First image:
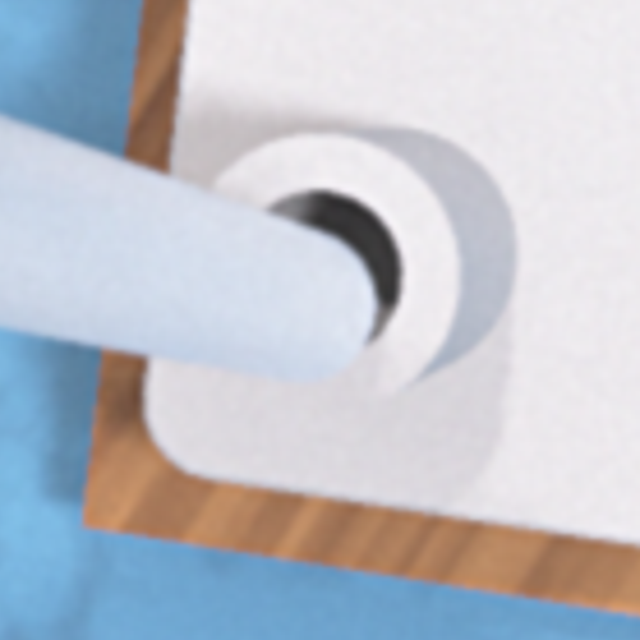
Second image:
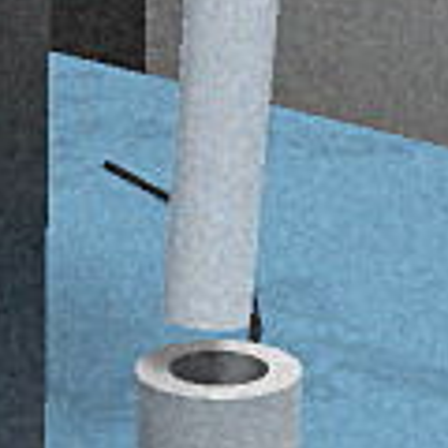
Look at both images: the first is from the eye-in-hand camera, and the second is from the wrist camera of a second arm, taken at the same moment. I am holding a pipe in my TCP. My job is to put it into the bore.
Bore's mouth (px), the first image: [319, 274]
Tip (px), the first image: [299, 306]
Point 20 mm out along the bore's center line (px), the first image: [251, 295]
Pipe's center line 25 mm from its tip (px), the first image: [188, 275]
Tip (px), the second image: [205, 319]
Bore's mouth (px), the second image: [218, 368]
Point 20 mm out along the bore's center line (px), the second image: [218, 183]
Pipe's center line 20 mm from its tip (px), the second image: [221, 128]
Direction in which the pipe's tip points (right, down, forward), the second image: [-0.06, 0.98, 0.17]
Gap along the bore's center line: 5.7 mm
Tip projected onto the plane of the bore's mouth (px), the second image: [205, 370]
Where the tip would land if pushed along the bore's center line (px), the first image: [317, 300]

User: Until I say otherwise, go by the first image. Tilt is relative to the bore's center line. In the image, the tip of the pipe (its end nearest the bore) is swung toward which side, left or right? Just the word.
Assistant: right

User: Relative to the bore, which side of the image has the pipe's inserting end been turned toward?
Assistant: Right

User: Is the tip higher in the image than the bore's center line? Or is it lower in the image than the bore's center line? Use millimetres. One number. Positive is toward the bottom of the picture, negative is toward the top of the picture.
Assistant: 1.6

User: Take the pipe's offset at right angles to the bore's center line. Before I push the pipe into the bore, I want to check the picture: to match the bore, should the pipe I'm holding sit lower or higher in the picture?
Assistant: higher

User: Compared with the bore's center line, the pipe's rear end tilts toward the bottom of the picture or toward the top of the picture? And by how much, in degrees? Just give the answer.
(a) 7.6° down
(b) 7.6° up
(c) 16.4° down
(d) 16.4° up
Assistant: b

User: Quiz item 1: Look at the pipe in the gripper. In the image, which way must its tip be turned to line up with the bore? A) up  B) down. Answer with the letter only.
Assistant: A

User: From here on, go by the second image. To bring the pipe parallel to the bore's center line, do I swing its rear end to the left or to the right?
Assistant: Left

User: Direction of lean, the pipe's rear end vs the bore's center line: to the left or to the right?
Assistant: Right
